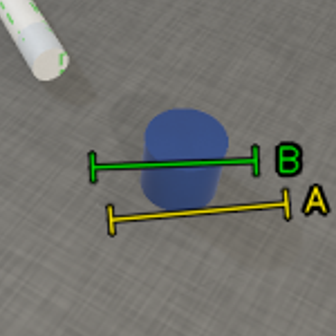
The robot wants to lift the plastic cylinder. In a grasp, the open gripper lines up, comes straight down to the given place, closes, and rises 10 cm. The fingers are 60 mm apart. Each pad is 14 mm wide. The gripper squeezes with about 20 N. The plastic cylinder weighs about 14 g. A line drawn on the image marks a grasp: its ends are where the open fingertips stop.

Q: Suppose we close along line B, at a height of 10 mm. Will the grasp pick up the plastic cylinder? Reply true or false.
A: true
